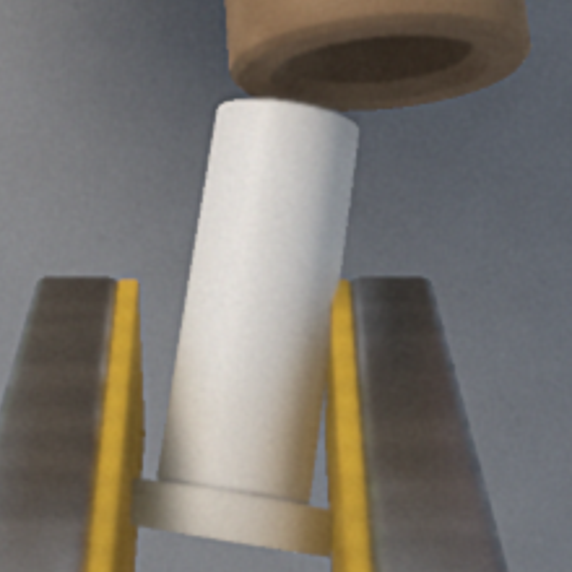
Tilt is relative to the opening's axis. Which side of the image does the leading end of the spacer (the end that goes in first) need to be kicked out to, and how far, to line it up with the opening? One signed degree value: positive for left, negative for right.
12°

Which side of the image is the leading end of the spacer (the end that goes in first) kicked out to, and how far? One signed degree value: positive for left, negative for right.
-12°

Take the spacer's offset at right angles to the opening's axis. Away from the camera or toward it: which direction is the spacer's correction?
Toward the camera.

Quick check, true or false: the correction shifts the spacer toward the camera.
True

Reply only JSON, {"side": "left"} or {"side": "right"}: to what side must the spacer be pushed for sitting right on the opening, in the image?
{"side": "right"}
